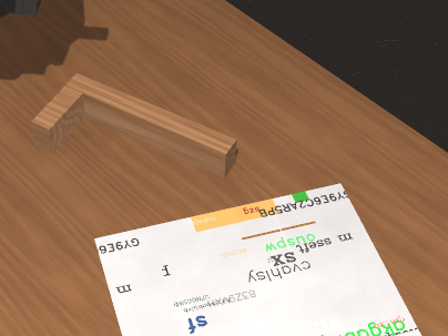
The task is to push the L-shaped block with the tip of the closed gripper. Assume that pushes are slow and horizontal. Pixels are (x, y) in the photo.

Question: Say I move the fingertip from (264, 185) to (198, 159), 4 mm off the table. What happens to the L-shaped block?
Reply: It slides along with almost no turn.
